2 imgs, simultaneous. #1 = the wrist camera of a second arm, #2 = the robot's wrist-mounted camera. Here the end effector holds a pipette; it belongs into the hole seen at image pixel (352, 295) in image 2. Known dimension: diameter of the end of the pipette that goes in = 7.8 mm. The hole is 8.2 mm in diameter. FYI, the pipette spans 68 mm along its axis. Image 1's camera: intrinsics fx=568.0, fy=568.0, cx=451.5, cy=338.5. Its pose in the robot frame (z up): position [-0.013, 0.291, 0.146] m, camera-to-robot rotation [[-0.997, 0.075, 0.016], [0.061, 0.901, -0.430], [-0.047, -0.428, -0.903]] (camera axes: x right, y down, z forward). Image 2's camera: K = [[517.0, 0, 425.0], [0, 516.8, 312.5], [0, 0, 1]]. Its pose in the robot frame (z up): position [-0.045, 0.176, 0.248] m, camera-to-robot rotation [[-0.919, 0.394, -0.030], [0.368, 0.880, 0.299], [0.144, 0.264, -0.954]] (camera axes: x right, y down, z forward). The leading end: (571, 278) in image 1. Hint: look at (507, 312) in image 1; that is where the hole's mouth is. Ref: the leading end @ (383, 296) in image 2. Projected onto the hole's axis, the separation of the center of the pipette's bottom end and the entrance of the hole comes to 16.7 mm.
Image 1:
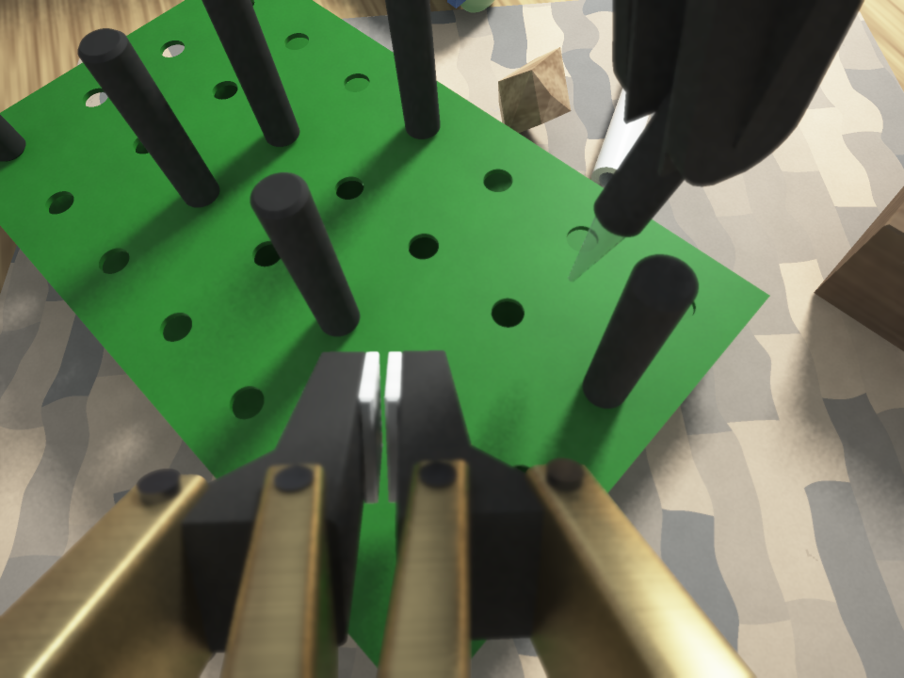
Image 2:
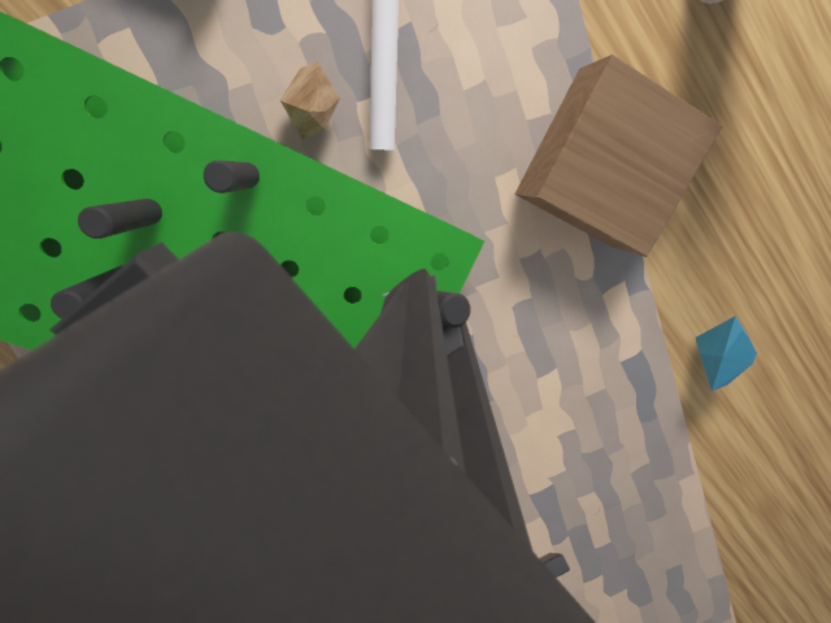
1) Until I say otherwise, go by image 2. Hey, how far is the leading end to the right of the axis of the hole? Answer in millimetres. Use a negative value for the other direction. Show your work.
Leading end at (383, 296), hole at (352, 295)
Gap along the axis ≈ 16.7 mm
Pushed straight in, it lands at (381, 287)
Its miss has a component of 28.7 px to the right
Scale that way ≈ 2.26 px/mm
Offset = 28.7 / 2.26 = 12.7 mm
Final answer: 12.7

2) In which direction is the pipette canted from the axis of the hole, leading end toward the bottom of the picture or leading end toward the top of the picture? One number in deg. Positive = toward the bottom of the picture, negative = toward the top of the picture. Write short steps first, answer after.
Leading end at (383, 296)
50 mm back along its center line: (431, 305)
If it were straight, that would be at (393, 332)
The difference has a component of 22.9 px toward the top of the picture
At about 2.95 px/mm, that's 22.9 / 2.95 = 7.8 mm
Its tail end leans asin(7.8 / 50) = 9° that way, so its leading end points toward the bottom of the picture
Final answer: 9

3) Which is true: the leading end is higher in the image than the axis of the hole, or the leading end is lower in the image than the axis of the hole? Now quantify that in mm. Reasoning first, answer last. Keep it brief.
Leading end at (383, 296), hole at (352, 295)
Gap along the axis ≈ 16.7 mm
Pushed straight in, it lands at (381, 287)
Its miss has a component of 7.3 px toward the top of the picture
Scale that way ≈ 2.19 px/mm
Offset = 7.3 / 2.19 = 3.3 mm
Final answer: 3.3 mm higher

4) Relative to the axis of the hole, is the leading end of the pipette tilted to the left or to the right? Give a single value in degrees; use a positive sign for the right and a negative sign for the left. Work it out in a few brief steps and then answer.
Leading end at (383, 296)
50 mm back along its center line: (431, 305)
If it were straight, that would be at (393, 332)
The difference has a component of 39.0 px to the right
At about 3.06 px/mm, that's 39.0 / 3.06 = 12.7 mm
Its tail end leans asin(12.7 / 50) = 15° that way, so its leading end points to the left
Final answer: -15
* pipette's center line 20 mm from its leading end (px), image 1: (616, 219)
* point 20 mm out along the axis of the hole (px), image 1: (511, 268)
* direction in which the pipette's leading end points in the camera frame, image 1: [-0.25, 0.47, 0.85]
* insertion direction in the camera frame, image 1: [0.05, 0.43, 0.90]
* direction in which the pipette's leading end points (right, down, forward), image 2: [-0.39, -0.09, 0.92]
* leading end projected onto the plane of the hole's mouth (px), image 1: (561, 314)

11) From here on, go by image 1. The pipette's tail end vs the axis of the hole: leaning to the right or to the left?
right

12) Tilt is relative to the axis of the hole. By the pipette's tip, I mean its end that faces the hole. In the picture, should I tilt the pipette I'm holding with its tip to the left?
No

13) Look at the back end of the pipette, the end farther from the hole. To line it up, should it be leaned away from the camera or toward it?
Toward it
